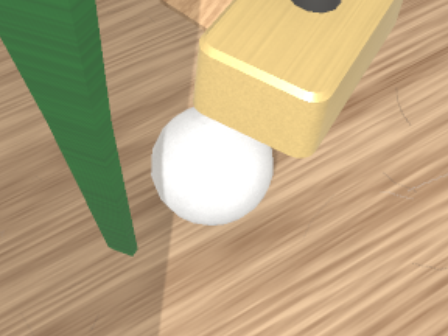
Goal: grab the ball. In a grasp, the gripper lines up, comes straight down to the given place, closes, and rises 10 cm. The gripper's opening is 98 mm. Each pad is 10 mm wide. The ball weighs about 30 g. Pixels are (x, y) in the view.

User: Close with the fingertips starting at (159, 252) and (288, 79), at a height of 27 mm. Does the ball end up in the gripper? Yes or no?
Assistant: Yes
